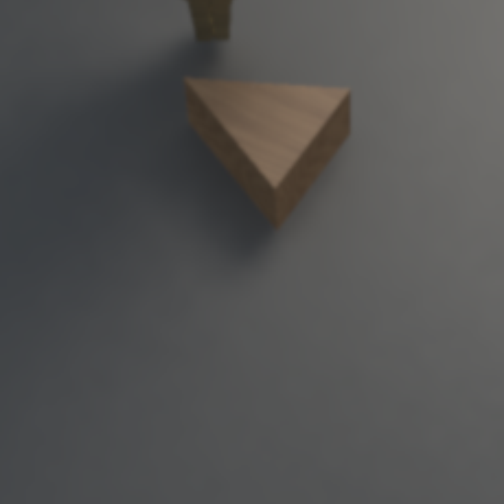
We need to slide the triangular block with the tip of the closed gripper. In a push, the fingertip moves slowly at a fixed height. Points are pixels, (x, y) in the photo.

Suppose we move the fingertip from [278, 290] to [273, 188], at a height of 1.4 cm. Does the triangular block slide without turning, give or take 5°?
Yes.
